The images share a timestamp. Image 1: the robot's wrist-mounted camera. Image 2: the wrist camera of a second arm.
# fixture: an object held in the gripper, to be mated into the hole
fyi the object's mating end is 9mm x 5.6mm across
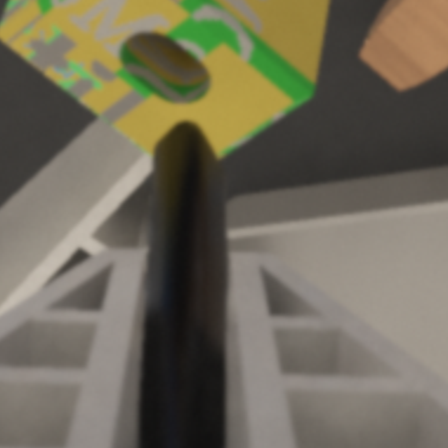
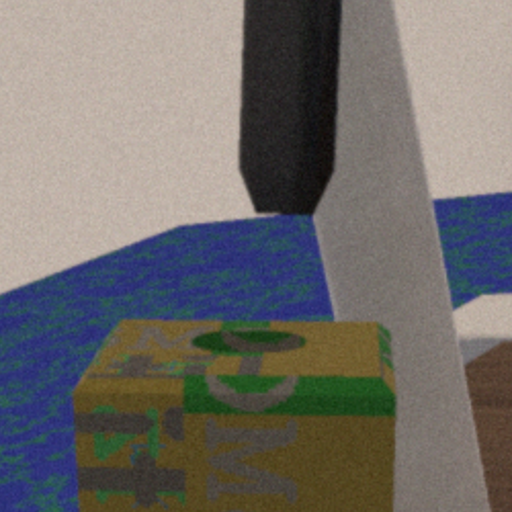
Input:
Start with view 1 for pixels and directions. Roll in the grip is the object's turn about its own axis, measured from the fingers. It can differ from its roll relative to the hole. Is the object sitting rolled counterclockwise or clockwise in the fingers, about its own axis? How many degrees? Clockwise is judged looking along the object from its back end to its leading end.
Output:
Counterclockwise, 26°

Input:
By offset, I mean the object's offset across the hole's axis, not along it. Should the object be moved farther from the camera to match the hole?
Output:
Yes

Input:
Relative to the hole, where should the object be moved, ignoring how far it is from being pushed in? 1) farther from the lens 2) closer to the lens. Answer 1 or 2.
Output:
1

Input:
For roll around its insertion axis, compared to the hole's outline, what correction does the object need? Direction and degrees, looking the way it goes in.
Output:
Counterclockwise 22°

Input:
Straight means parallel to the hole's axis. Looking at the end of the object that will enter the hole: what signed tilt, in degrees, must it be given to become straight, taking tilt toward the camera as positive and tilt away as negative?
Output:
8°

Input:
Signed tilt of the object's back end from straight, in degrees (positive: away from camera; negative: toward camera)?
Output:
-8°

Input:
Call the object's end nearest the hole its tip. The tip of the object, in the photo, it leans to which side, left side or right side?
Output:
left

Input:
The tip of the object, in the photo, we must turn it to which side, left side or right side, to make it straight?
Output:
right

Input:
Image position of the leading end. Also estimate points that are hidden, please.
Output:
[190, 142]

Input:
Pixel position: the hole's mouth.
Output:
[165, 68]

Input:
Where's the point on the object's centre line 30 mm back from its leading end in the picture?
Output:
[184, 361]

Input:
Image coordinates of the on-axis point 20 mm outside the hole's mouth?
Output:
[127, 205]

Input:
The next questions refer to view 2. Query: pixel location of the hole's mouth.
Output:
[249, 341]

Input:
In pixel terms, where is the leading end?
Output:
[284, 214]

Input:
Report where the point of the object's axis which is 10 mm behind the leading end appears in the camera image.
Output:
[288, 100]

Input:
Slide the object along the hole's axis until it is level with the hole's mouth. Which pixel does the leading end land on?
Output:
[284, 331]

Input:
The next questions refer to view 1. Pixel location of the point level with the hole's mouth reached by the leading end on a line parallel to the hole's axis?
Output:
[208, 70]

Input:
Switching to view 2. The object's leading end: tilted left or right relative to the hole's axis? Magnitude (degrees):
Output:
Left, 2°

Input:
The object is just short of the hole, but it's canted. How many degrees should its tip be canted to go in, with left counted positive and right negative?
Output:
-2°
